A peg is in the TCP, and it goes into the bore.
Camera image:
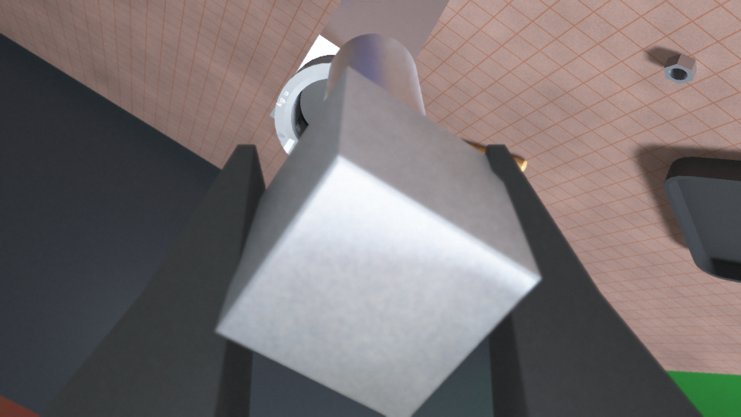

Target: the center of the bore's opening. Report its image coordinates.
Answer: (330, 119)

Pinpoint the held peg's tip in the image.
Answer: (372, 75)

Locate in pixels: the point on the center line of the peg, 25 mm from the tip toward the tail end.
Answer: (373, 110)

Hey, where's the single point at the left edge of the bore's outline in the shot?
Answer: (290, 119)

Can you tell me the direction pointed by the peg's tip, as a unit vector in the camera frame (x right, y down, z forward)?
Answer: [0.00, -0.47, 0.88]

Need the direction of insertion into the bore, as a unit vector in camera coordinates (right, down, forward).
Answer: [-0.03, -0.28, 0.96]

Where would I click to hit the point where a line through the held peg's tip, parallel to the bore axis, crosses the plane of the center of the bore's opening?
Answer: (370, 66)

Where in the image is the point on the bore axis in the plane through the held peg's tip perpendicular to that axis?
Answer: (326, 137)

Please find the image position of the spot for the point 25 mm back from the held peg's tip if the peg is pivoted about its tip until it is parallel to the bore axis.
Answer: (376, 86)

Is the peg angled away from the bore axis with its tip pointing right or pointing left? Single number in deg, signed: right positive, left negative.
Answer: 1.4

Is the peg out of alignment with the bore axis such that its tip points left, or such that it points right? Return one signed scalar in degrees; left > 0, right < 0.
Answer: -1.4

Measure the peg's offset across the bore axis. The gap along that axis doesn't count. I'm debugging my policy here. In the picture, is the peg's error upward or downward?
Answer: Upward

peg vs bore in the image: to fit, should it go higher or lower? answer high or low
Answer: low

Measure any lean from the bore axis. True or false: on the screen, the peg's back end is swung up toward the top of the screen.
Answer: False

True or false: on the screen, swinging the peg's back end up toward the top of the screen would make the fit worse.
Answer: False

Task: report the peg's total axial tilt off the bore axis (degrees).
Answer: 11.8
